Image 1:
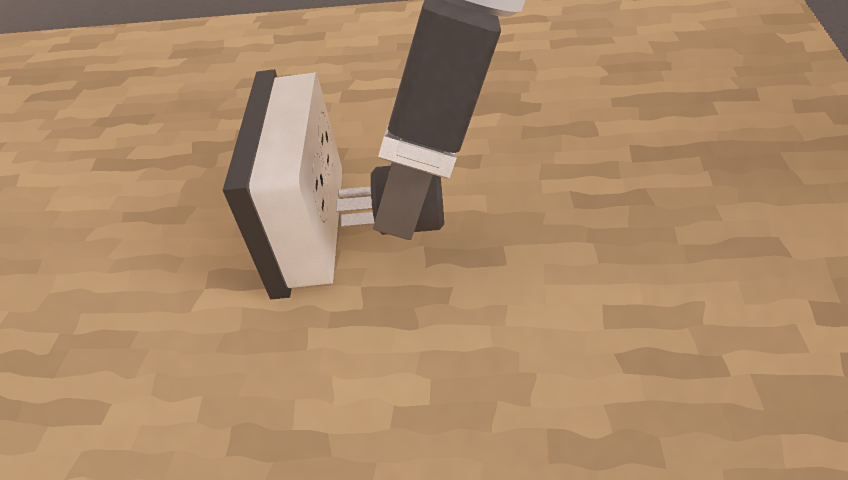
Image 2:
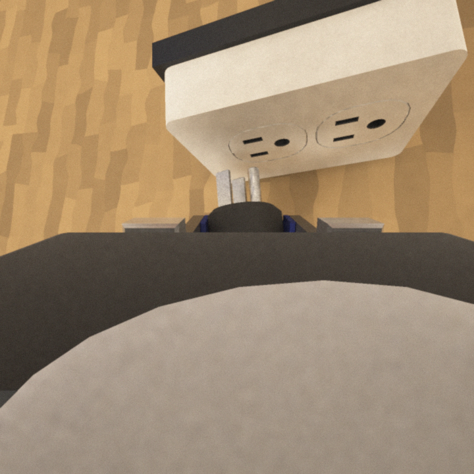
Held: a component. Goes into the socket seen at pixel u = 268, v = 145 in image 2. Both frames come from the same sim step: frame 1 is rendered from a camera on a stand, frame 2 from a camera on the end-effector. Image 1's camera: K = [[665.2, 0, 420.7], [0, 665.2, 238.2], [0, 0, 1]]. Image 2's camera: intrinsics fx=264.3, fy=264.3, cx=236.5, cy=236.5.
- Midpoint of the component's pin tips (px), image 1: (338,204)
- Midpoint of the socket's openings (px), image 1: (320,187)
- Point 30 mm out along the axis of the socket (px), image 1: (382,180)
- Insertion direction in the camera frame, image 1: [-0.99, 0.11, 0.06]
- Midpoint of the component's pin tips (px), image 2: (240,172)
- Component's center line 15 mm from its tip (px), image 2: (243,205)
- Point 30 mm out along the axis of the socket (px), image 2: (273,214)
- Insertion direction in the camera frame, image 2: [-0.06, -0.99, 0.16]
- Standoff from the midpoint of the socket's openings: 9 mm
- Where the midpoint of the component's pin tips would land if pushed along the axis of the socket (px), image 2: (239,152)
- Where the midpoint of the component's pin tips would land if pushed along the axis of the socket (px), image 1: (319,206)
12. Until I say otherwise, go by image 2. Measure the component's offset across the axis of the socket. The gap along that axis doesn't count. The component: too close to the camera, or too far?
Too far
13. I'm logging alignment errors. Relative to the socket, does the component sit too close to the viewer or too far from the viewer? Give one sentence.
It sits too far from the viewer.
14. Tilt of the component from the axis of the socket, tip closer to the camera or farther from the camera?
Closer
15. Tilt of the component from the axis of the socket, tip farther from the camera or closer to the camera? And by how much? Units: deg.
3° closer
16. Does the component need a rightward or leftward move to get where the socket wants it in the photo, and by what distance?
Rightward, 12 mm
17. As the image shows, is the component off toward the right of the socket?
No
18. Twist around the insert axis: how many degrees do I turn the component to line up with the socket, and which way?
15°, clockwise
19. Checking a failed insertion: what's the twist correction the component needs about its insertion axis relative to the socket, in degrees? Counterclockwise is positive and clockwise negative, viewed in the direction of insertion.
-15°
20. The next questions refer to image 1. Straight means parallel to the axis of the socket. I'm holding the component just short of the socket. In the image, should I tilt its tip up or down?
Down
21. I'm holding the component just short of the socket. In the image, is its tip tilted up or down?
Up
